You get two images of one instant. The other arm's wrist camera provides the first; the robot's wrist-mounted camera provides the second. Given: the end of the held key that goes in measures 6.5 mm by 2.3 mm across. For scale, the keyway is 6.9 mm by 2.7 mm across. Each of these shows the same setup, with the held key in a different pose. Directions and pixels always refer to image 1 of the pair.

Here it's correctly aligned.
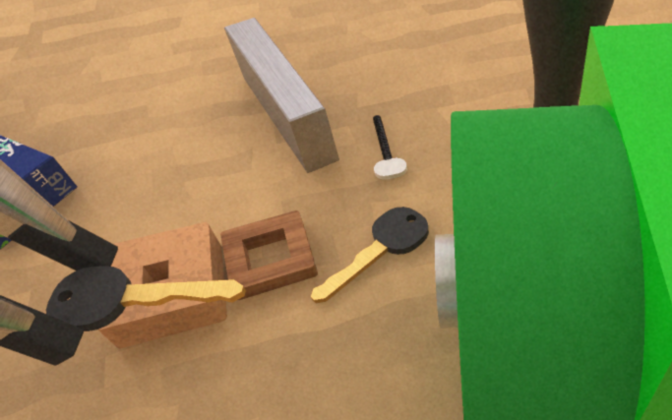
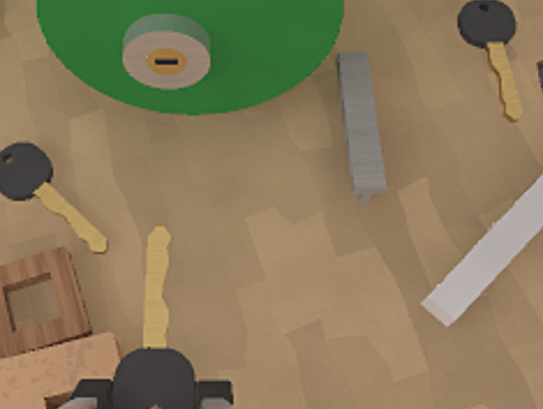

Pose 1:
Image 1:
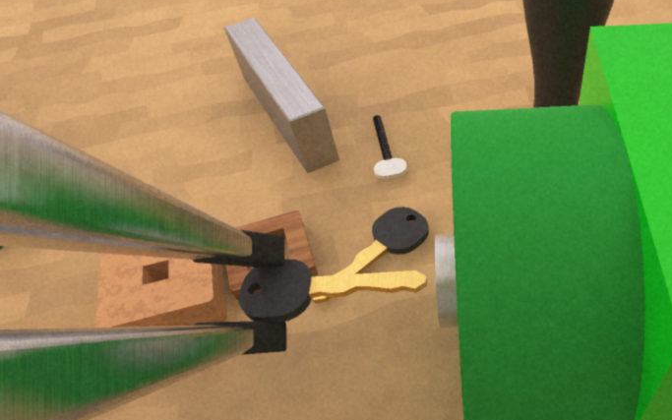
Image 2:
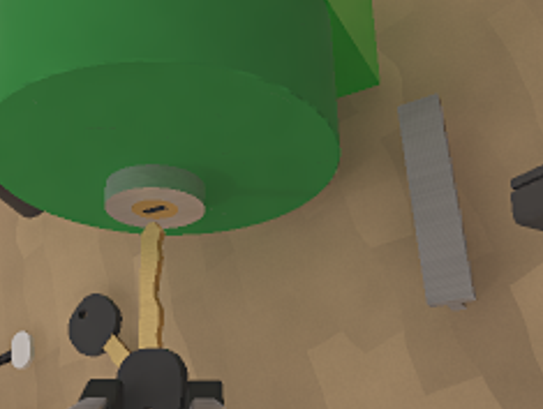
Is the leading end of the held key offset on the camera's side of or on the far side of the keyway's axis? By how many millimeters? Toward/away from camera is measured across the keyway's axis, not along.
far side, 1.2 mm
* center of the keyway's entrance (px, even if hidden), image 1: (438, 281)
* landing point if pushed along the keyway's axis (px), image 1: (438, 280)

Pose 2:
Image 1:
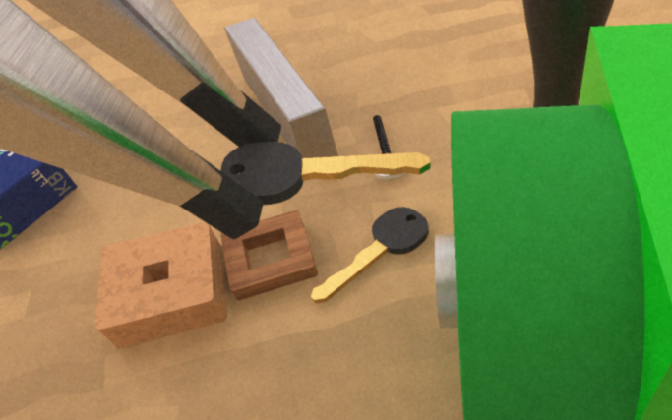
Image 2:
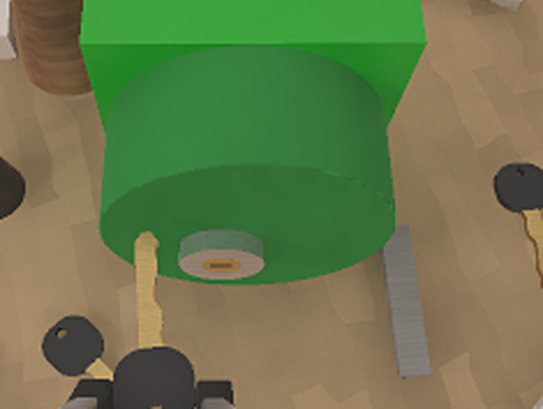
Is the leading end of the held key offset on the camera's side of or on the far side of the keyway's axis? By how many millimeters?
camera's side, 4.4 mm
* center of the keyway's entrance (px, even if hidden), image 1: (438, 281)
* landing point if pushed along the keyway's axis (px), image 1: (431, 163)

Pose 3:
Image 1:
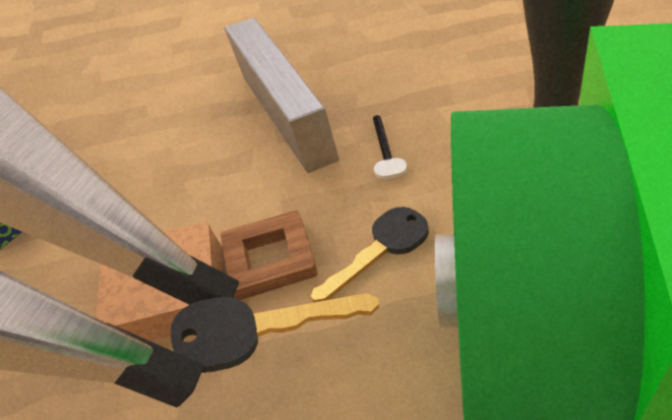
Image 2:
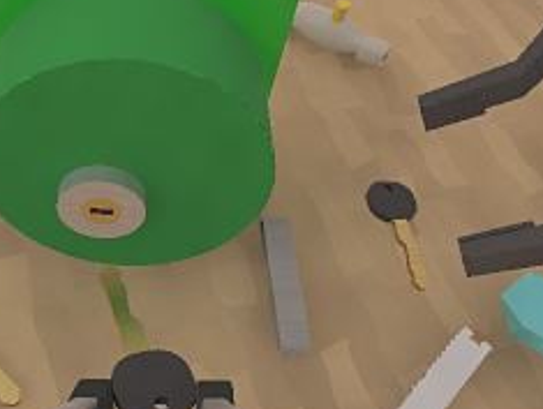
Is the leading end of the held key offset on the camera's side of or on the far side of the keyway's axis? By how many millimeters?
far side, 2.1 mm
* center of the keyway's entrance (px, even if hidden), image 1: (438, 281)
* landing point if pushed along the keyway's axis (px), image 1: (439, 299)
